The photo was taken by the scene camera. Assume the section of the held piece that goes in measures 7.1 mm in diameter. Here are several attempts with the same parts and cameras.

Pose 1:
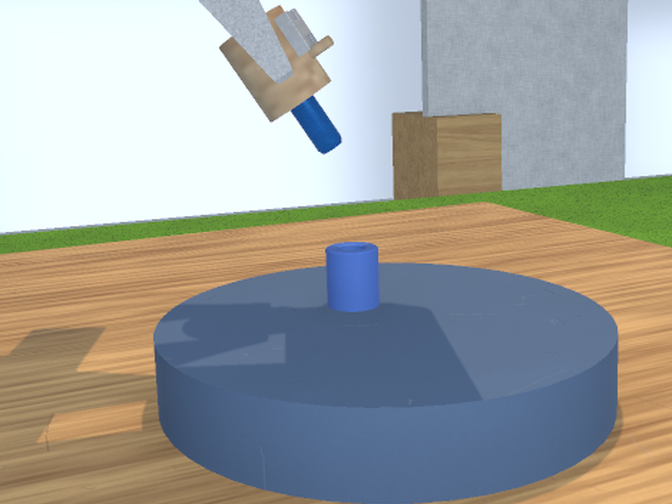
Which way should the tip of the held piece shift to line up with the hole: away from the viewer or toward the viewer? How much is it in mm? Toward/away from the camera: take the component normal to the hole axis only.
0.1 mm away
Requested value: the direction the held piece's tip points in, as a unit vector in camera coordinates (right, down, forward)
[0.56, 0.82, 0.13]

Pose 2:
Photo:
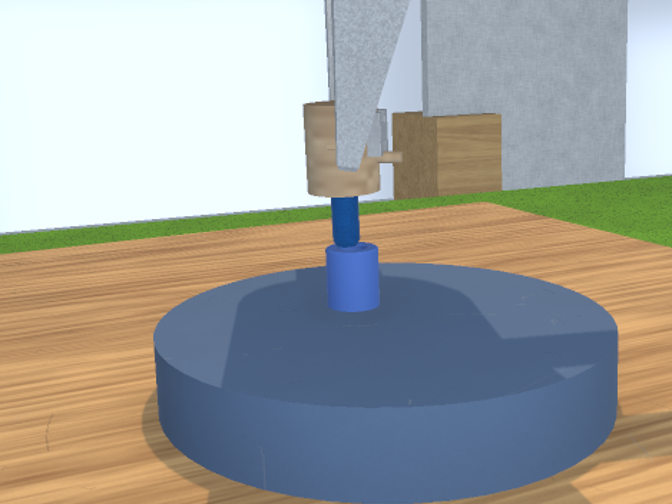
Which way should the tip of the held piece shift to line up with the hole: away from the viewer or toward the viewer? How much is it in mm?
0.0 mm
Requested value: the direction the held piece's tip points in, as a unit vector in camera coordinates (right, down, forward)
[0.06, 0.98, 0.17]

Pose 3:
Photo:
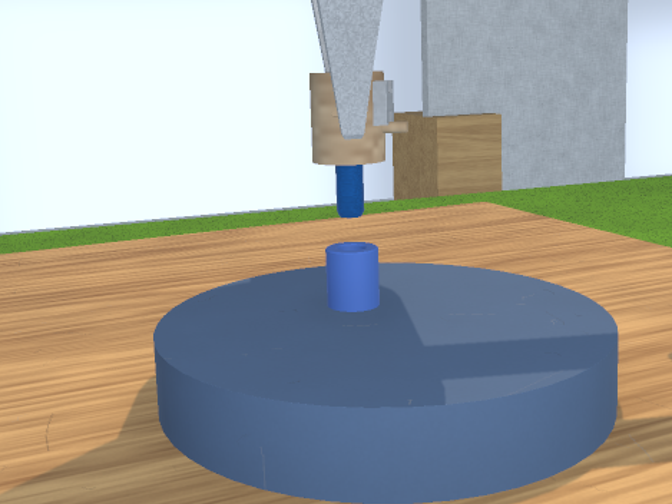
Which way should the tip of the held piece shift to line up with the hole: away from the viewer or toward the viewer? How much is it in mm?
0.0 mm
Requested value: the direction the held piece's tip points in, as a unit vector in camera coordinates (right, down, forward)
[0.04, 0.99, 0.14]

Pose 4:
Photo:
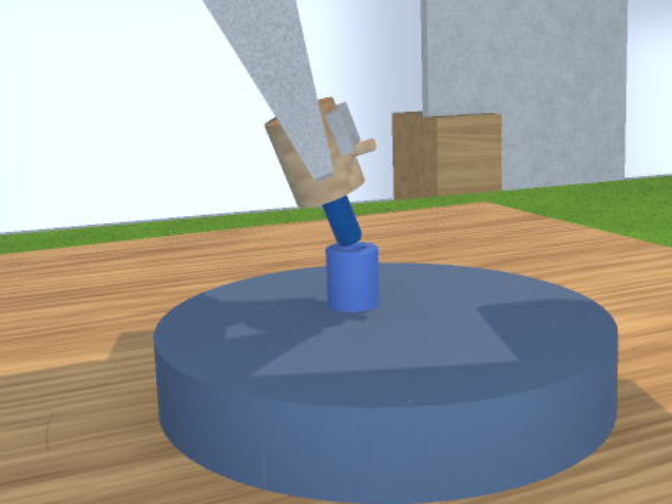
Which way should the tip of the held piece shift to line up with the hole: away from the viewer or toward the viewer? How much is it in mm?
1.6 mm toward
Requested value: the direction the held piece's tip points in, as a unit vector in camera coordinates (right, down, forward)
[0.37, 0.90, 0.22]

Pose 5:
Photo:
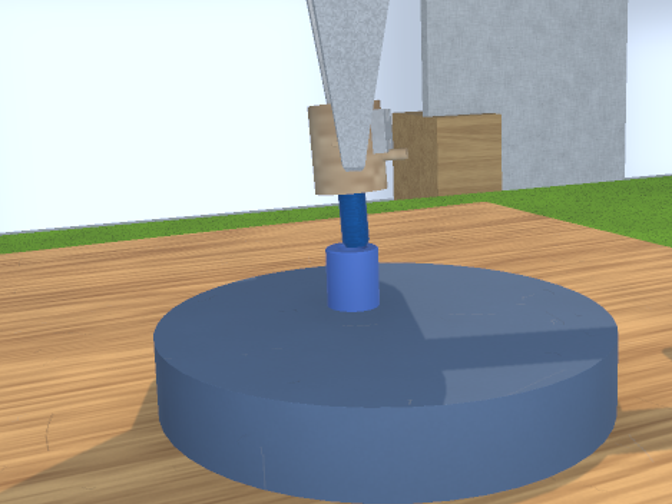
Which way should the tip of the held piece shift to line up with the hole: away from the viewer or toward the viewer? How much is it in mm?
0.5 mm away
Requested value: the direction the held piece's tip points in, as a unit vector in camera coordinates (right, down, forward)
[0.09, 0.99, 0.07]

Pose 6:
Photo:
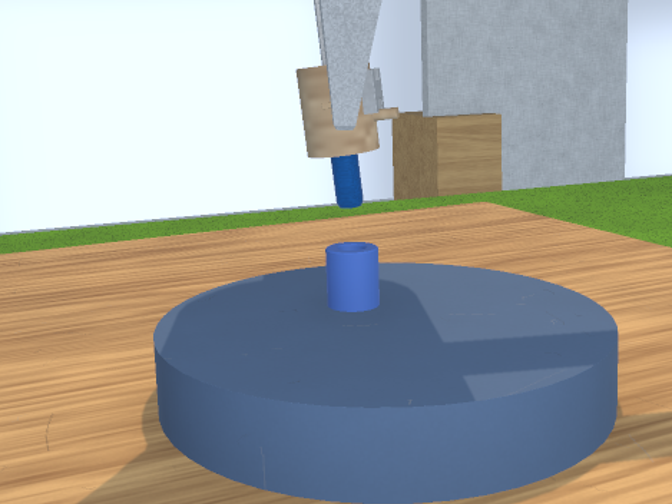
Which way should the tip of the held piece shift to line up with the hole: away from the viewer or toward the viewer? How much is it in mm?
1.9 mm toward
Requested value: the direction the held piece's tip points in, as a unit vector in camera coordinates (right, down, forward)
[0.13, 0.98, 0.14]

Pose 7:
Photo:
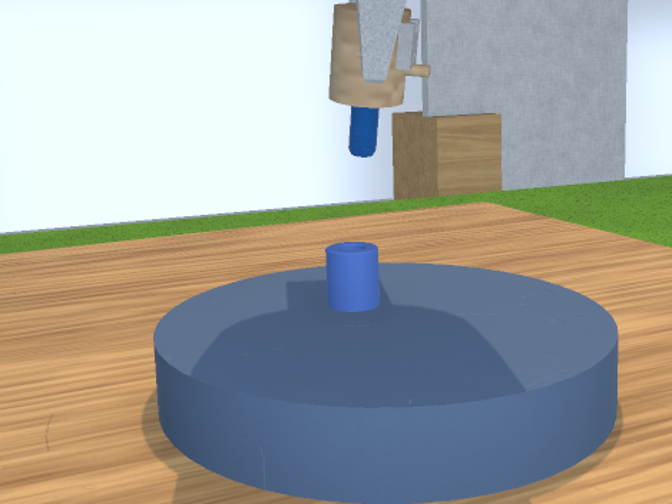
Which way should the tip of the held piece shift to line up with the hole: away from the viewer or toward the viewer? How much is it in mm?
0.4 mm toward
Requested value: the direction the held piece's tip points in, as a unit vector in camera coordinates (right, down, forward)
[-0.05, 0.95, 0.32]
